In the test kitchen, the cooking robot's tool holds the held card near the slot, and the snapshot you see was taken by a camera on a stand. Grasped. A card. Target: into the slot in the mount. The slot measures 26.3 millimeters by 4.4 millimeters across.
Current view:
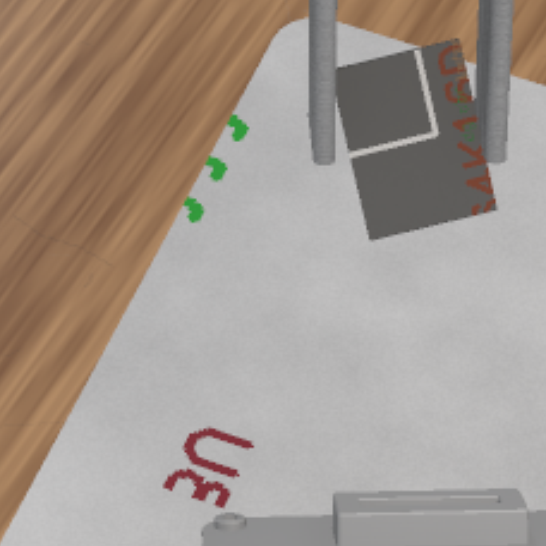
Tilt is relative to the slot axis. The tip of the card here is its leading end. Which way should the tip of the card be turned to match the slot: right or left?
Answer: Left
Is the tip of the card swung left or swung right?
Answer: It's swung right.
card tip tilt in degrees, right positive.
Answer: 13
